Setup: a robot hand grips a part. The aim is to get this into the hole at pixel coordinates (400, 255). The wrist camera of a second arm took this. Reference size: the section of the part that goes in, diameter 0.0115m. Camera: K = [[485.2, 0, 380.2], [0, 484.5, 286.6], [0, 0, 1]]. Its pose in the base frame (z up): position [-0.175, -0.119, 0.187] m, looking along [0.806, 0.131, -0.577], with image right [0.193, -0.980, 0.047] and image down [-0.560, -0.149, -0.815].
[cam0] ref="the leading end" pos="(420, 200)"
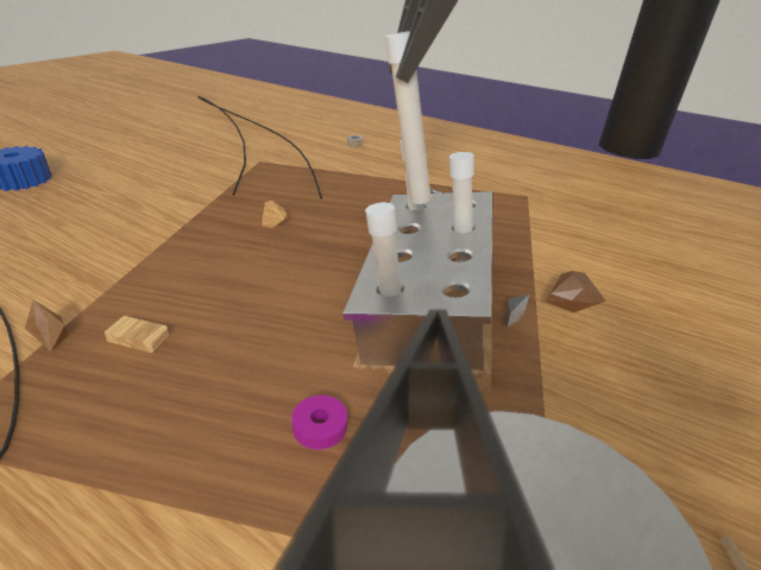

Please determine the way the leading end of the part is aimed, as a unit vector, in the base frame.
[-0.02, -0.22, -0.98]
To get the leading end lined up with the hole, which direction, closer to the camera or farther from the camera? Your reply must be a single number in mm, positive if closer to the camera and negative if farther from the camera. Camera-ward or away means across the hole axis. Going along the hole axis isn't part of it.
3
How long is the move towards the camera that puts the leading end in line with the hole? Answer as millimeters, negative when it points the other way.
3
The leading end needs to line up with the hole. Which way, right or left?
left
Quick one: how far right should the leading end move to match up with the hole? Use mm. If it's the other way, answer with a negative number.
-14
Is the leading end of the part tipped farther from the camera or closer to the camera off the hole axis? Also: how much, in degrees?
2° closer
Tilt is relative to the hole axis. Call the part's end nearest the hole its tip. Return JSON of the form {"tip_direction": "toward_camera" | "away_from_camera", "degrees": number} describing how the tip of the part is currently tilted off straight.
{"tip_direction": "toward_camera", "degrees": 2}
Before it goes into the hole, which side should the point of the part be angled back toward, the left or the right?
It should be angled back toward the left.
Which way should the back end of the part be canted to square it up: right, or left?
It should be canted right.
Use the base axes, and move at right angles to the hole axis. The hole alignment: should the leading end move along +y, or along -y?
+y
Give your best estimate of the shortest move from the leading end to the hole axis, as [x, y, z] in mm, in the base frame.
[-5.1, 13.2, -2.2]
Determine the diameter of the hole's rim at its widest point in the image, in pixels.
21
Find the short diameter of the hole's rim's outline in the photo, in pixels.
11
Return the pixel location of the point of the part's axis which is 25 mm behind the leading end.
(415, 155)
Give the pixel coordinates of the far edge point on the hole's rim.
(400, 250)
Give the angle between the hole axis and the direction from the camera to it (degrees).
60
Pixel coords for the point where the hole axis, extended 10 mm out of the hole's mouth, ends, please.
(399, 240)
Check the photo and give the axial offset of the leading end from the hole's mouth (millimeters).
32
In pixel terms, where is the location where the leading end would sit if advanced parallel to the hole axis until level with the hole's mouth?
(424, 250)
